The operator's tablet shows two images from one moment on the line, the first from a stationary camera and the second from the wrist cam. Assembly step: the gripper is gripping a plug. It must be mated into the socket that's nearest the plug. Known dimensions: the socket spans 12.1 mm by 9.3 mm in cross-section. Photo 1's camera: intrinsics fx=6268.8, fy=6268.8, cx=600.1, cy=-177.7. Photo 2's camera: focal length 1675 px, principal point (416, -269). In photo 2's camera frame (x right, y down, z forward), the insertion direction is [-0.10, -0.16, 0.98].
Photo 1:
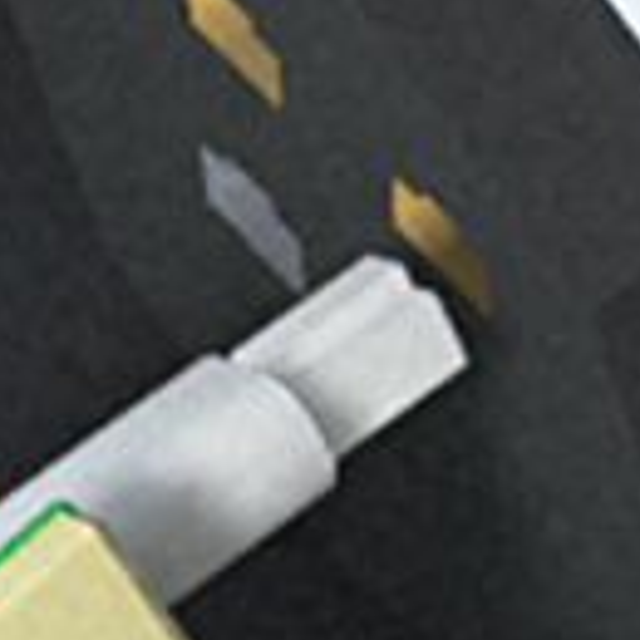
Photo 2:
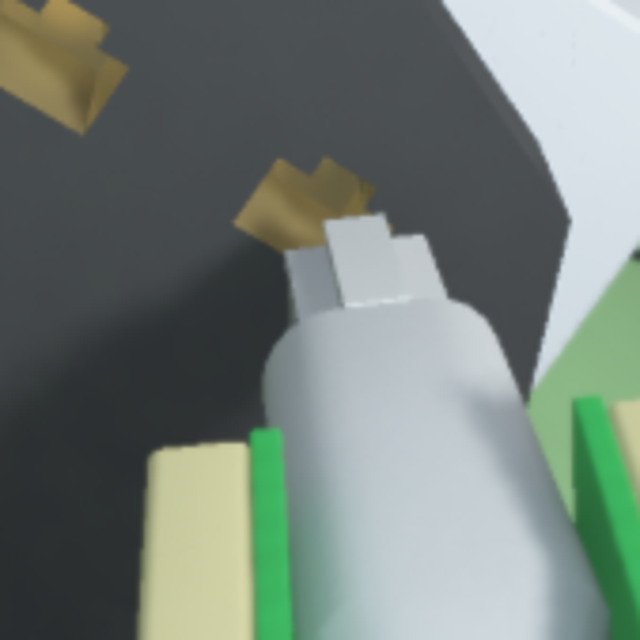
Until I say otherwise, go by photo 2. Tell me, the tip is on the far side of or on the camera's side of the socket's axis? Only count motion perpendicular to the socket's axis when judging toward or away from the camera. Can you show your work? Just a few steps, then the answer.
Photo 2: tip at (356, 278), socket at (314, 225)
Photo 1: tip at (414, 316), socket at (441, 247)
Let g be the gap along the axis, d the offset away from photo 2's camera, and s the offset to the right in photo 2
s ≈ 3.1 mm
In photo 2 it looks 4.6 mm out along the axis: 0.44 g + 0.9 d - 0.02 s = 4.6
In photo 1 it looks 4.9 mm out along the axis: 0.94 g + 0.12 d - 0.31 s = 4.9
Solving: g = 5.9 mm, d = 2.3 mm
=> Far side

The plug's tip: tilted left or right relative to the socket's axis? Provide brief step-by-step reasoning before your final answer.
Tip at (356, 278)
30 mm back along its center line: (413, 488)
If it were straight, that would be at (385, 498)
The difference has a component of 28.9 px right
At about 15.16 px/mm, that's 28.9 / 15.16 = 1.9 mm
Its tail end leans asin(1.9 / 30) = 4° that way, so its tip points left
=> Left

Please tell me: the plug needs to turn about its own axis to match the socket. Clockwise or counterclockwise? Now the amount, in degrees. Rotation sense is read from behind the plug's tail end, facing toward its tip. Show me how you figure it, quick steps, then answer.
Across its tip, its midline runs from (287, 286) to (425, 269)
Matched to the socket, that would run from (299, 245) to (413, 310)
So it's rolled about 37° counterclockwise
=> Clockwise, 37°

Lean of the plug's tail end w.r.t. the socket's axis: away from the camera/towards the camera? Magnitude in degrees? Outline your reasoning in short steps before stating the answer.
Tip at (356, 278)
30 mm back along its center line: (413, 488)
If it were straight, that would be at (385, 498)
The difference has a component of 5.2 px towards the camera
At about 13.72 px/mm, that's 5.2 / 13.72 = 0.4 mm
Its tail end leans asin(0.4 / 30) = 1° that way, so its tip points away from the camera
=> Towards, 1°
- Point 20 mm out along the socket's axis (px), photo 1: (246, 383)
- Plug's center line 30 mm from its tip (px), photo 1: (125, 524)
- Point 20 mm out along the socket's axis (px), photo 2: (324, 346)
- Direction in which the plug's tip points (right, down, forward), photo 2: [-0.16, -0.14, 0.98]
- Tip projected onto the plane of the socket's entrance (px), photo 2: (352, 245)
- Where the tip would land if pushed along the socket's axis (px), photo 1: (471, 276)

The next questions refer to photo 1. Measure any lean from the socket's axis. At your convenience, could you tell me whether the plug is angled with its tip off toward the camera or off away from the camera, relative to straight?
Away
